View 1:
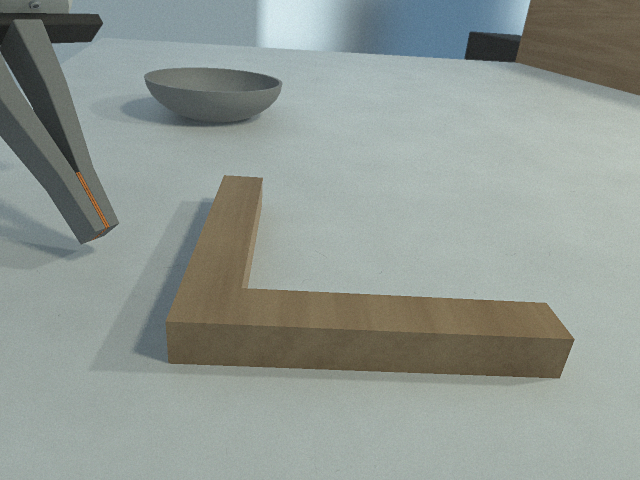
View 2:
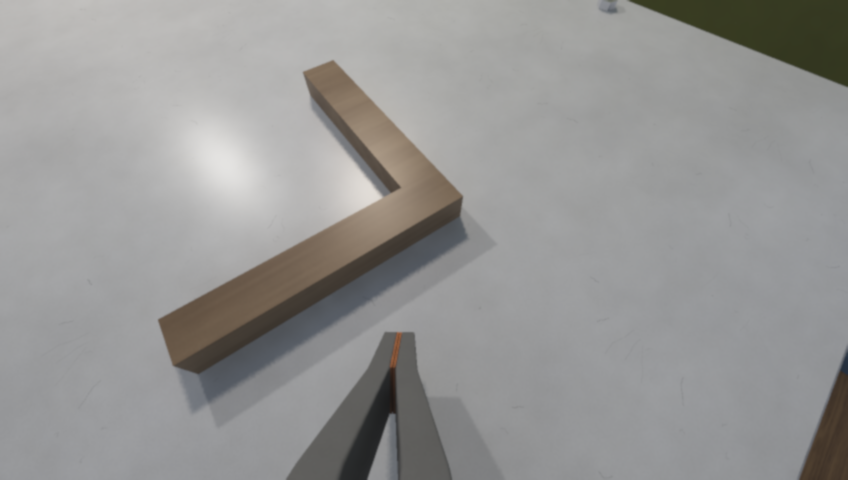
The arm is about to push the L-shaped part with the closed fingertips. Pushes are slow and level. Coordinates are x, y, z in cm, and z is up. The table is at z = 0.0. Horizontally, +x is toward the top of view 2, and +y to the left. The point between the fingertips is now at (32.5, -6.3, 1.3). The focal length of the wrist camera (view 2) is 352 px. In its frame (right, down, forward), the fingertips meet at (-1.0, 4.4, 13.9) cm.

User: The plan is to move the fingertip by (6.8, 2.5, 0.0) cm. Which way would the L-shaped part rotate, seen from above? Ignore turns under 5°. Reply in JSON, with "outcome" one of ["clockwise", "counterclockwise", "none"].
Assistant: {"outcome": "none"}

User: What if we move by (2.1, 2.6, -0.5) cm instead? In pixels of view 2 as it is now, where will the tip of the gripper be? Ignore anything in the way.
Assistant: (342, 305)

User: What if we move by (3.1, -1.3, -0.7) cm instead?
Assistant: (431, 285)
